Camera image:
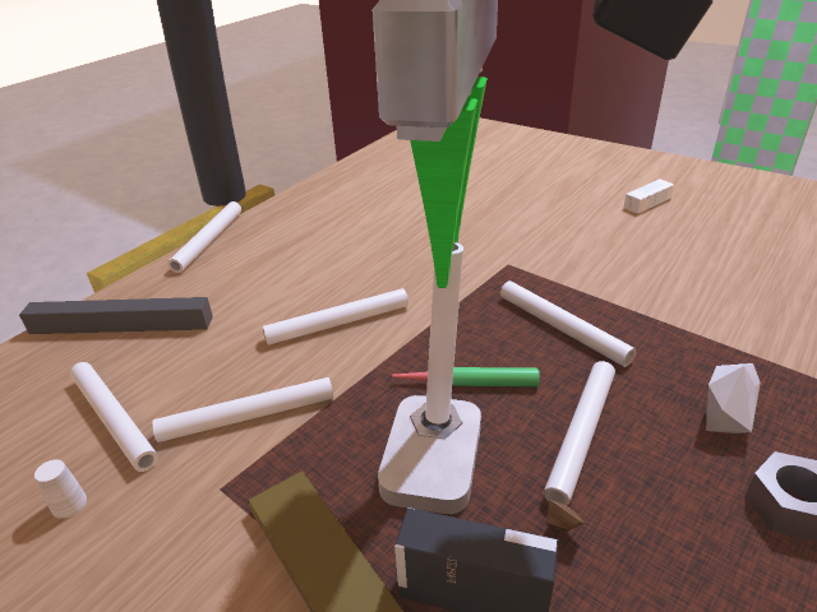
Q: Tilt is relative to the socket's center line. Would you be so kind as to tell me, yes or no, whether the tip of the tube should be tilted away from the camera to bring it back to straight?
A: Yes
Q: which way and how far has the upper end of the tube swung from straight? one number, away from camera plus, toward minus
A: +5°
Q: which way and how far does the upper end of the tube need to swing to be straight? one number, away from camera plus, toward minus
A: -5°
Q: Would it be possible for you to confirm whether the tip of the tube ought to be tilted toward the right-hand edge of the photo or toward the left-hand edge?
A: It ought to be tilted toward the right-hand edge.
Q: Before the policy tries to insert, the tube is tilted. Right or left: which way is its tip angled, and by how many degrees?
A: Left, 4 degrees
